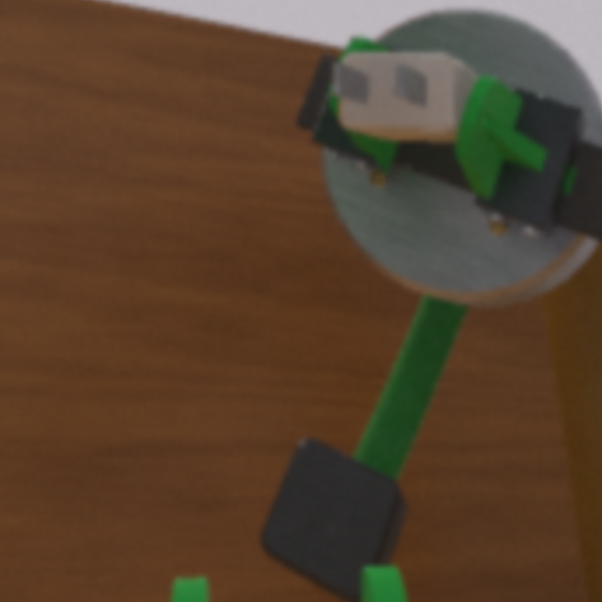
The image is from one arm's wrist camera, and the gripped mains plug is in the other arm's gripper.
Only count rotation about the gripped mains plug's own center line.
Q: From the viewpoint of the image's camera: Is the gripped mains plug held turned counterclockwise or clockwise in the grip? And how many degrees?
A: 17° counterclockwise

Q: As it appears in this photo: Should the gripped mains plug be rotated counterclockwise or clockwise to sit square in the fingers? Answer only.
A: Clockwise
